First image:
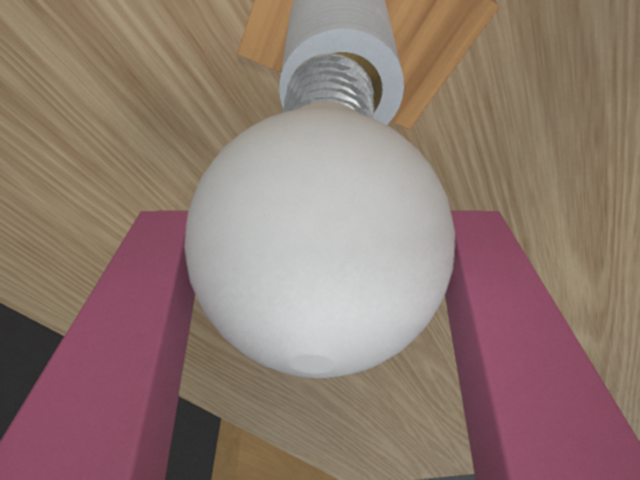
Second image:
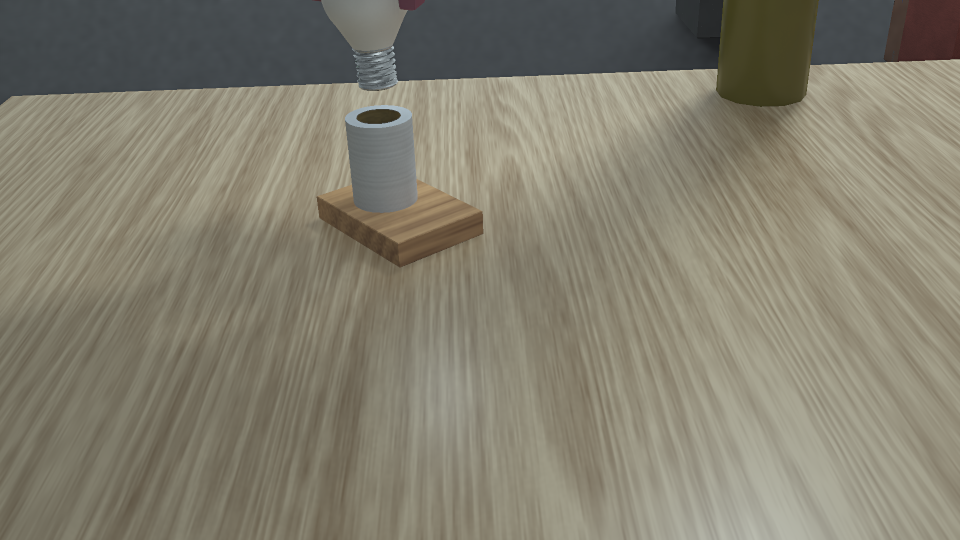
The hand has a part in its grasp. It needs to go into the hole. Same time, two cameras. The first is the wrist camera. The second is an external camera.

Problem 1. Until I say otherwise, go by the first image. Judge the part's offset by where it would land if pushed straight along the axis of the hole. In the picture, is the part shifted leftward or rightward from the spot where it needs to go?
It's shifted leftward.
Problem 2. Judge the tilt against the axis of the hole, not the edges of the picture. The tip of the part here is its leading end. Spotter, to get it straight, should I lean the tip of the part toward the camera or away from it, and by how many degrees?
Away from the camera, 2°
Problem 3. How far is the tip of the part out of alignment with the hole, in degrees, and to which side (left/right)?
2 degrees, right
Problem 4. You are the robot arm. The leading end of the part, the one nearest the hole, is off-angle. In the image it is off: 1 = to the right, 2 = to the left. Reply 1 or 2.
1
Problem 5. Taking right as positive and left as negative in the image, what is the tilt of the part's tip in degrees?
2°
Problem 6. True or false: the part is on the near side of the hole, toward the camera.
True
